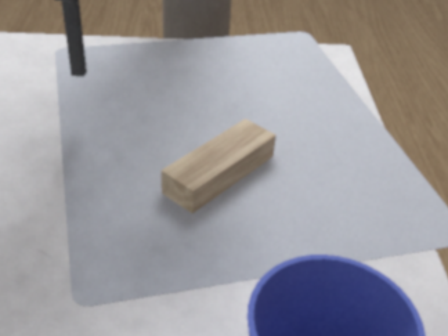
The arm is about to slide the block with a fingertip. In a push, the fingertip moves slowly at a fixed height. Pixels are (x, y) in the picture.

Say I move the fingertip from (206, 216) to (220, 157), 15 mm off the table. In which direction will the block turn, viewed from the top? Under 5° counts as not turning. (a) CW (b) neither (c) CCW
a
